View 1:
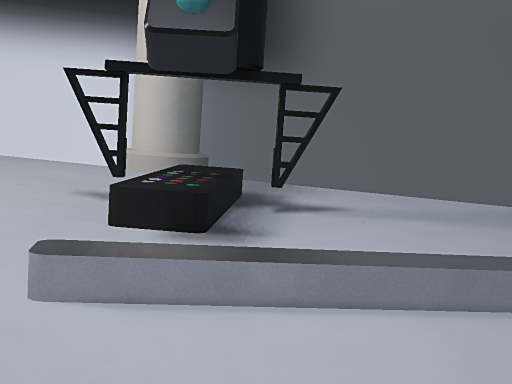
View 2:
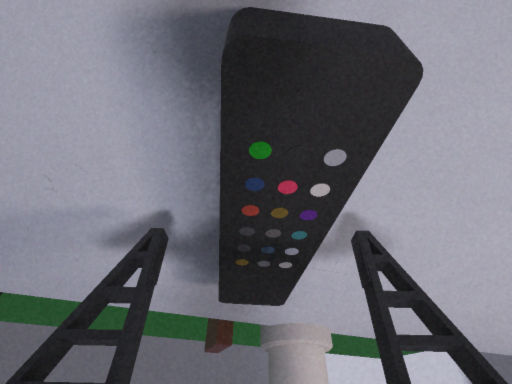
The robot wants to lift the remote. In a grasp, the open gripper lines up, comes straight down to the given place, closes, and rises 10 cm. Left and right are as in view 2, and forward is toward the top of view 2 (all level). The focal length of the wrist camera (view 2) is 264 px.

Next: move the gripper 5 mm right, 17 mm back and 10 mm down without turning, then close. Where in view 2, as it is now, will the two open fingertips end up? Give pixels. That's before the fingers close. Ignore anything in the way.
(186, 234) and (349, 236)

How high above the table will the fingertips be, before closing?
7 mm

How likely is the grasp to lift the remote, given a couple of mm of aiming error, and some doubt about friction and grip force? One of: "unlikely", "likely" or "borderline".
likely

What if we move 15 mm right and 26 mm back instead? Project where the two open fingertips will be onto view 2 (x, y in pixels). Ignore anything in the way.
(205, 258) and (367, 260)

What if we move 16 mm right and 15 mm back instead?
(203, 248) and (375, 250)

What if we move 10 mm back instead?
(171, 243) and (347, 245)
